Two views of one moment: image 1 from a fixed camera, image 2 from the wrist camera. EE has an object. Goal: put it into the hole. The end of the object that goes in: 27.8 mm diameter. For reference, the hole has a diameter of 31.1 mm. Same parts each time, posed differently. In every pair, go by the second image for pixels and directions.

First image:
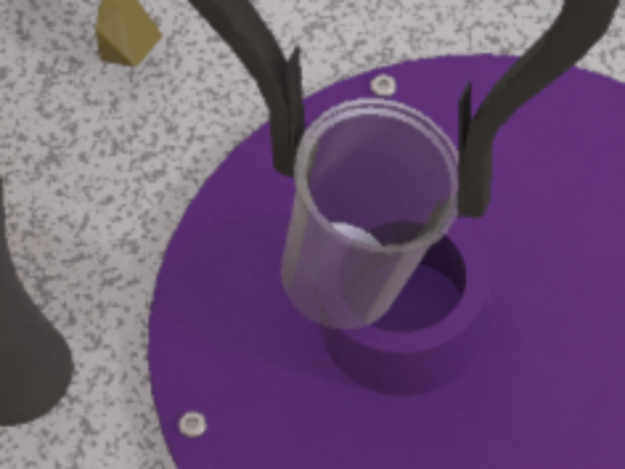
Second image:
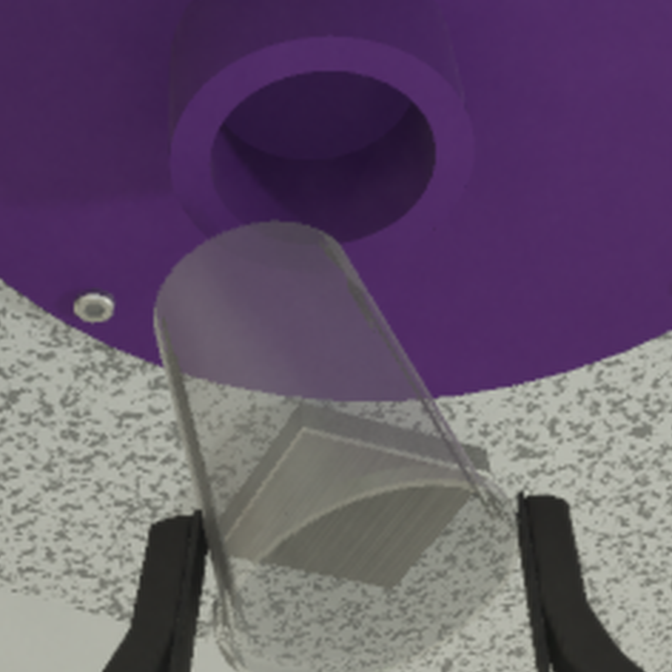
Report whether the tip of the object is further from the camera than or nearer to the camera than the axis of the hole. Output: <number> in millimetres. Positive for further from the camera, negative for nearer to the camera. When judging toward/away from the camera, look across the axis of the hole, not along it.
11.9

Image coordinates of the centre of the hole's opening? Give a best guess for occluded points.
[324, 162]

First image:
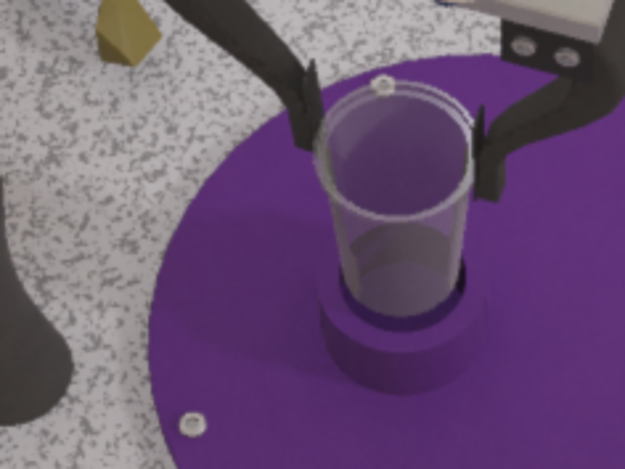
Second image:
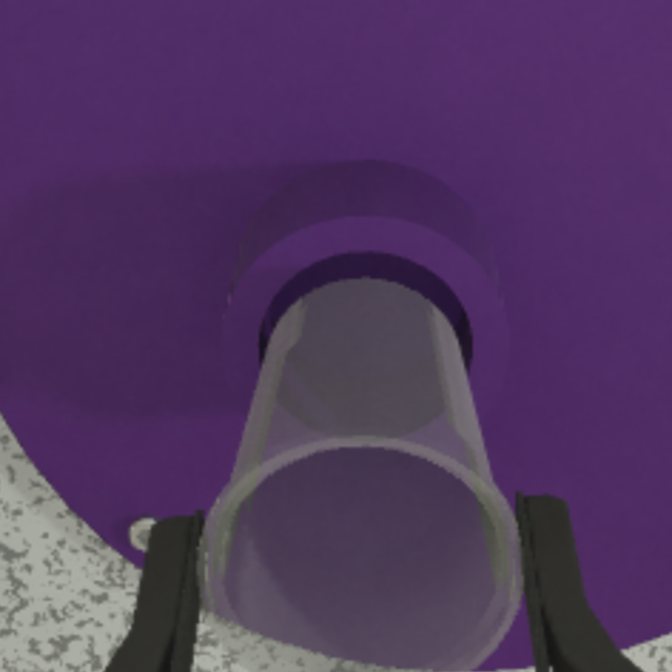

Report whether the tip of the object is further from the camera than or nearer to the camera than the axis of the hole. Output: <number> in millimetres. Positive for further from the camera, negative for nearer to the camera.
0.2

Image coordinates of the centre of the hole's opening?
[365, 349]

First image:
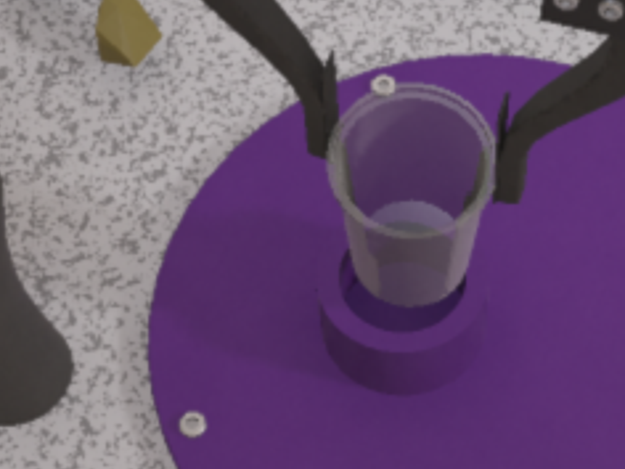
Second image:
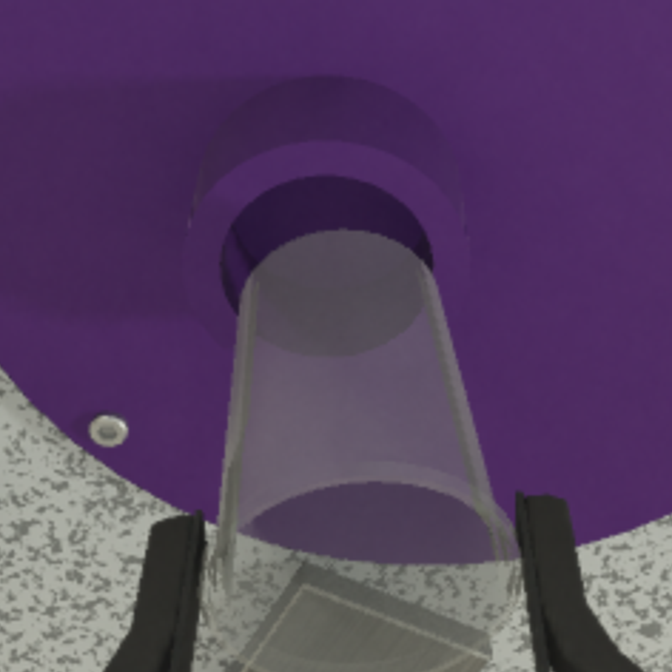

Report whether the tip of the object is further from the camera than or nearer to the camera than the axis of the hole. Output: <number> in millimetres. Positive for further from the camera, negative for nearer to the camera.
-0.5

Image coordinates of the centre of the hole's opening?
[327, 270]
